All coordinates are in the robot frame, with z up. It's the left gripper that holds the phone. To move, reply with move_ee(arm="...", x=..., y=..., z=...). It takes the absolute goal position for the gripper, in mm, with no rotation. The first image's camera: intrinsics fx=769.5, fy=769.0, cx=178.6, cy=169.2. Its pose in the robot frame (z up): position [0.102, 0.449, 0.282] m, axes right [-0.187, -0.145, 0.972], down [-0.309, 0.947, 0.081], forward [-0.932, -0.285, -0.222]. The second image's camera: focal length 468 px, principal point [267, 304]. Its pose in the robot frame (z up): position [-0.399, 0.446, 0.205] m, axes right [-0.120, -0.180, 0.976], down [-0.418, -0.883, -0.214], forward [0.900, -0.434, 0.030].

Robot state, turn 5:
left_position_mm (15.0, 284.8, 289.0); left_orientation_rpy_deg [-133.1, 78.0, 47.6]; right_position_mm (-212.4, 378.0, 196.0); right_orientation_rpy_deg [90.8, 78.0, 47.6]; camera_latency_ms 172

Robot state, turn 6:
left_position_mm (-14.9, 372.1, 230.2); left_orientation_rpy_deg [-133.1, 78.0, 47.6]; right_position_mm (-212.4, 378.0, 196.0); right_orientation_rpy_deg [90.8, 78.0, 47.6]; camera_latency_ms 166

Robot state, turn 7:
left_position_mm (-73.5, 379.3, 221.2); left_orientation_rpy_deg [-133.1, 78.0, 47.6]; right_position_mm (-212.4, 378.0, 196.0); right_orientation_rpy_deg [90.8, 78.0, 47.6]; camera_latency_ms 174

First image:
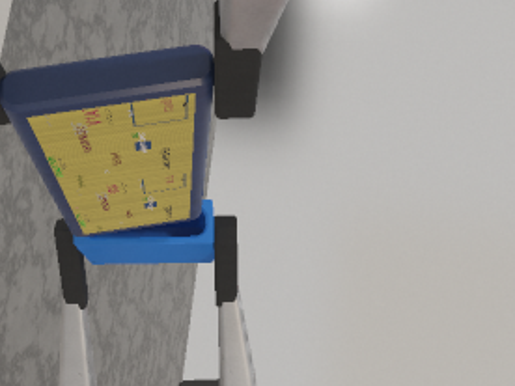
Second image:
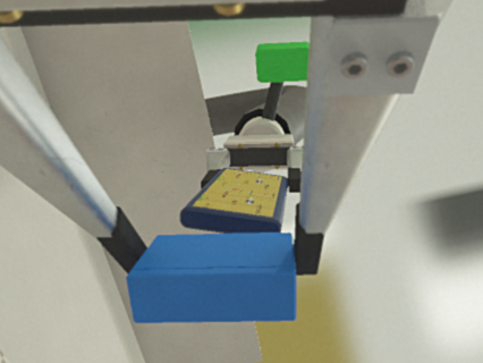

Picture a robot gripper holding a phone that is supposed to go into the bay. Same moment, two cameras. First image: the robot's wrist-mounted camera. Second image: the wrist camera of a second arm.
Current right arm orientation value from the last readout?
[90.8, 78.0, 47.6]
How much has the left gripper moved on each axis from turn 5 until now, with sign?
(-88.5, 94.5, -67.8)
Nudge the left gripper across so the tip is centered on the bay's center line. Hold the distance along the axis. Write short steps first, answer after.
Now at (-73.5, 379.3, 221.2)
Move by (0.0, -4.5, -0.3)
x: -73.5 + 0.0 = -73.5
y: 379.3 - 4.5 = 374.8
z: 221.2 - 0.3 = 220.9
So: move_ee(arm="left", x=-73.5, y=374.8, z=220.9)
